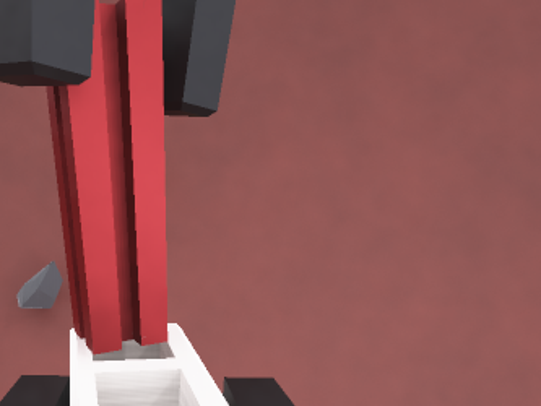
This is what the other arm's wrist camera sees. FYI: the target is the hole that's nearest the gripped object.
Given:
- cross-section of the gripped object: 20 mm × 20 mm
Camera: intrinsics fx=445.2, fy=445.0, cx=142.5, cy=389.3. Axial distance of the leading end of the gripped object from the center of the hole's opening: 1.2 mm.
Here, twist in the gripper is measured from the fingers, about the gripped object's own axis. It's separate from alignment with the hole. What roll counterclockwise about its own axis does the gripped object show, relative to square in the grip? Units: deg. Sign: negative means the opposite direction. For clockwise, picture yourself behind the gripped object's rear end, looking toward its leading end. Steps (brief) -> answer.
Across its leading end, its midline runs from [83, 342] to [153, 330]
Square in the fingers, that would run from [89, 346] to [145, 327]
So it's rolled about 22° clockwise
=> -22
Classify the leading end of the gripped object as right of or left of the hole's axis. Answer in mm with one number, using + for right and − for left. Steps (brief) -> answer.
Leading end at [119, 336], hole at [129, 343]
Gap along the axis ≈ 1.2 mm
Pushed straight in, it lands at [119, 340]
Its miss has a component of 10.8 px left
Scale that way ≈ 3.7 px/mm
Offset = 10.8 / 3.7 = 2.9 mm
=> -2.9
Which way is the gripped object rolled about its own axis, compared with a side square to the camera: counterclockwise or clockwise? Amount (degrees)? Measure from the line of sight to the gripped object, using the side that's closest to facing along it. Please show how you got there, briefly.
Across its leading end, its midline runs from [83, 342] to [153, 330]
Square to the camera, that would run from [82, 338] to [155, 333]
So it's rolled about 18° counterclockwise
=> 18° counterclockwise
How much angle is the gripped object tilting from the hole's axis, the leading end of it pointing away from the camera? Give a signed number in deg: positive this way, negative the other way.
-2
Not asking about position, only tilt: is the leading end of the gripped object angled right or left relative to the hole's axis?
Right
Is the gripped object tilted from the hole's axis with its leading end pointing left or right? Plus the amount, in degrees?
4° right
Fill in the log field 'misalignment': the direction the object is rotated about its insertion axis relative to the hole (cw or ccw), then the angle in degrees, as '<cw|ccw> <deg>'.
ccw 13
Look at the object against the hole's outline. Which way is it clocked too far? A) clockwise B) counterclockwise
B
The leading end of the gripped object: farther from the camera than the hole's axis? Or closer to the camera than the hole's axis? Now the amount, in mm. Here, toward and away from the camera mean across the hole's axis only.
2.5 mm farther
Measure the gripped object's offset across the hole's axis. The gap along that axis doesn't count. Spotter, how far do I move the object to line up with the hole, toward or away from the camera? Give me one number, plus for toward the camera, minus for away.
+2.5 mm
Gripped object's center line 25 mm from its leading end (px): [112, 240]
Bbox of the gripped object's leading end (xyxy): [74, 320, 167, 354]
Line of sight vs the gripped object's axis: 71°
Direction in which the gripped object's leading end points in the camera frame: [0.04, 0.89, 0.44]
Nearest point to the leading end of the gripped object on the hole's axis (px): [129, 339]
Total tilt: 4°
